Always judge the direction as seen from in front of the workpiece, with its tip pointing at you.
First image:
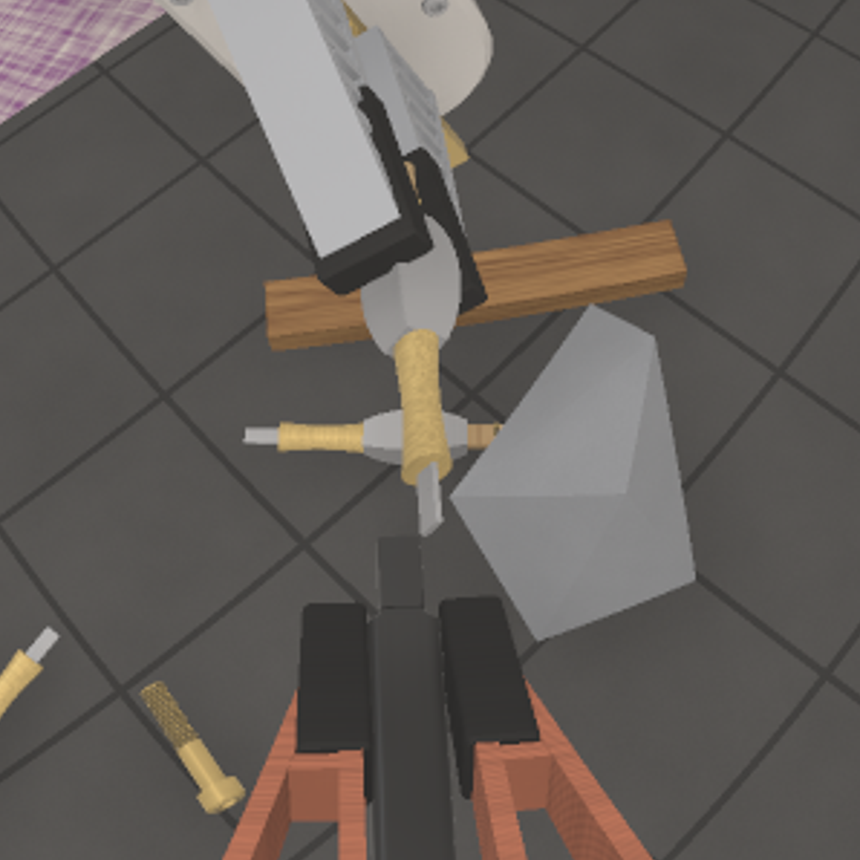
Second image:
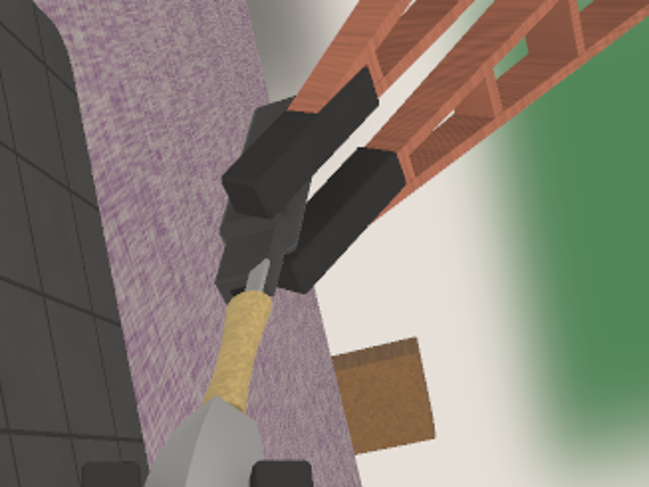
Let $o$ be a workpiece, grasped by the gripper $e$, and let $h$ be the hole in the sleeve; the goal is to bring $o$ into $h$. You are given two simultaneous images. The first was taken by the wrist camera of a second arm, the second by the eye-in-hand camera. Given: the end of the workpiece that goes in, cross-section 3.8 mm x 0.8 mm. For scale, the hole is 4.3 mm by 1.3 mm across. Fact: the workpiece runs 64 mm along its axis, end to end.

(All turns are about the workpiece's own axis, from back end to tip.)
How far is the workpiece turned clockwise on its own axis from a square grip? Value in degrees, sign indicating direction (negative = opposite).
-32
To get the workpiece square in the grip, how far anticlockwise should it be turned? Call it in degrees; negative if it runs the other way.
-32
